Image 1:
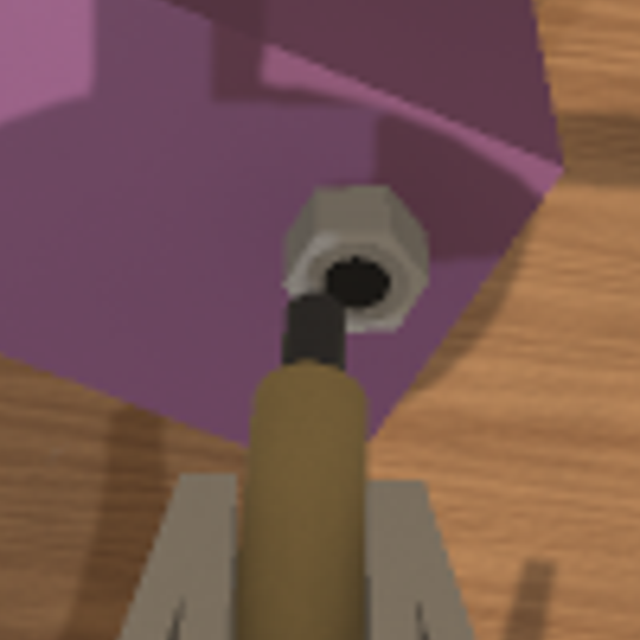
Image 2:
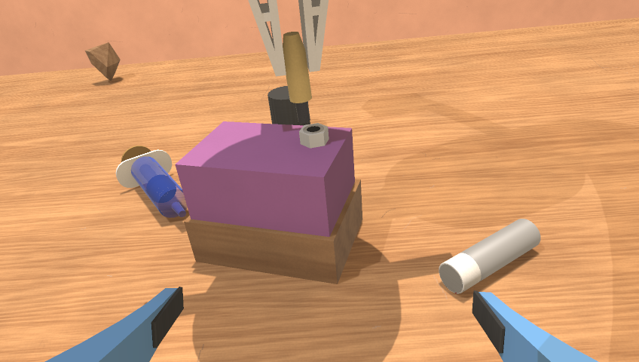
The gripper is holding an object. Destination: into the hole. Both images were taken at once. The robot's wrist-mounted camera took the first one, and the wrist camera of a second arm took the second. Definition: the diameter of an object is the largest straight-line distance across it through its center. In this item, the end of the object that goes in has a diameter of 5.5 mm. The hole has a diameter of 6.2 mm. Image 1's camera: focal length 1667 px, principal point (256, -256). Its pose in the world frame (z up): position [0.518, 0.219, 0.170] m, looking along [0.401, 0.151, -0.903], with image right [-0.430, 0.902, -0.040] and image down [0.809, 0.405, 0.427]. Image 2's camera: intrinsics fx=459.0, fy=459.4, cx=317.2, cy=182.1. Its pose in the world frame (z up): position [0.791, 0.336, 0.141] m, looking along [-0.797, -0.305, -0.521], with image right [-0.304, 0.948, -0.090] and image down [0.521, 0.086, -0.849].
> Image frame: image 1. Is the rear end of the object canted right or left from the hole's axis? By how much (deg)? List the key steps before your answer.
Tip at (316, 308)
30 mm back along its center line: (299, 611)
If it were straight, that would be at (312, 611)
The difference has a component of 13.9 px left
At about 13.79 px/mm, that's 13.9 / 13.79 = 1.0 mm
Its rear end leans asin(1.0 / 30) = 2° that way, so its tip points right
=> 2° left
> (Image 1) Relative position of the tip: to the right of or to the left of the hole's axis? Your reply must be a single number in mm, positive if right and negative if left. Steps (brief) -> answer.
Tip at (316, 308), hole at (356, 283)
Gap along the axis ≈ 3.8 mm
Pushed straight in, it lands at (316, 278)
Its miss has a component of 39.8 px left
Scale that way ≈ 11.02 px/mm
Offset = 39.8 / 11.02 = 3.6 mm
=> -3.6
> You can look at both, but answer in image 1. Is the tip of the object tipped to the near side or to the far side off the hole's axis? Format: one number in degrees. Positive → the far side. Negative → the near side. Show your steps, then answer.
If it were straight, the object would be seen about 44° from end-on
It's seen about 44° from end-on
Its rear end leans 44 - 44 = 0°
=> 0
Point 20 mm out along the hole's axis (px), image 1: (359, 463)
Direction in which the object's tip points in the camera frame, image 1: [0.07, -0.43, 0.90]
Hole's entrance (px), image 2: (313, 129)
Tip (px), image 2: (304, 122)
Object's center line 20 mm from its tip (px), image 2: (297, 78)
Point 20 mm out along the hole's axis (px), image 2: (309, 86)
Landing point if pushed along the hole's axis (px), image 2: (305, 129)
